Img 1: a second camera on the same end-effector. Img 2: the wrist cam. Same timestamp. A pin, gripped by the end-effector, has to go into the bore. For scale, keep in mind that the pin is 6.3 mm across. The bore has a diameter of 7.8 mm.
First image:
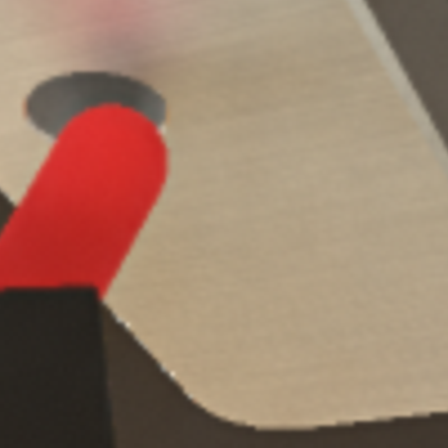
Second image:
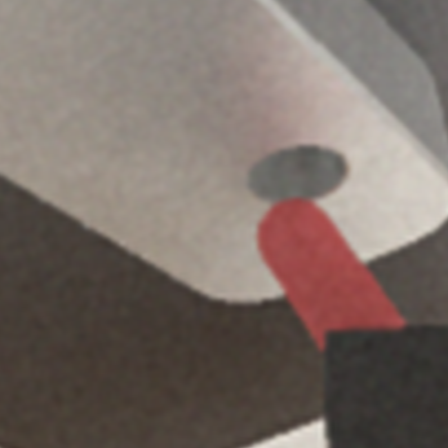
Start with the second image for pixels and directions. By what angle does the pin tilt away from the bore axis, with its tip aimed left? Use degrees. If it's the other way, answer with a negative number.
+21
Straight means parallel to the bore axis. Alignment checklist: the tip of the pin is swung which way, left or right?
left
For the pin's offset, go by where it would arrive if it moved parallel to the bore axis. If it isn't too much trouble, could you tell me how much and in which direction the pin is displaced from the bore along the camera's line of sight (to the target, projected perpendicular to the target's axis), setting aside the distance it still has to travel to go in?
2 mm away from the camera
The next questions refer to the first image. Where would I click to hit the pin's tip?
x=134, y=121
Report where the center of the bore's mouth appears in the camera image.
x=95, y=113
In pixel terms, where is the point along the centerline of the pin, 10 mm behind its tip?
x=54, y=262
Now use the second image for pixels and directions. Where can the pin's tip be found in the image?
x=276, y=209
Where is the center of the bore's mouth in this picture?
x=298, y=176
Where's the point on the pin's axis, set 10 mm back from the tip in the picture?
x=342, y=305
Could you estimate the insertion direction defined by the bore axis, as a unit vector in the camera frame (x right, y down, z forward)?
[-0.17, -0.88, 0.44]
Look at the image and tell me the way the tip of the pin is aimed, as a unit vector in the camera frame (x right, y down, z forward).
[-0.52, -0.77, 0.36]
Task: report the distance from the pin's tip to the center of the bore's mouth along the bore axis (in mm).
2 mm
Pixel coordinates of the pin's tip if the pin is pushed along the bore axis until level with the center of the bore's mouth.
x=273, y=193
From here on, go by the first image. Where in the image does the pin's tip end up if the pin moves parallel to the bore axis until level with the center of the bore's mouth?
x=135, y=98
